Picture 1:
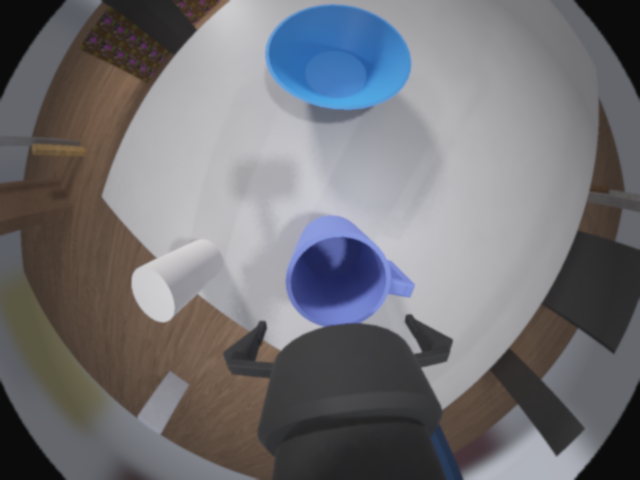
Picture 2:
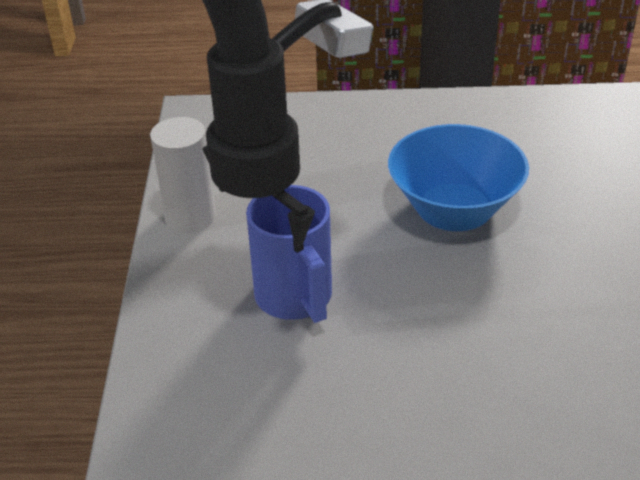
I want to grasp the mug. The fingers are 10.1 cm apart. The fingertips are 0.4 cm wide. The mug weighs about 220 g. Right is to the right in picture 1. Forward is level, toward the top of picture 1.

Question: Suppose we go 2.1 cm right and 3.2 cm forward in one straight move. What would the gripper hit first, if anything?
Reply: Nothing
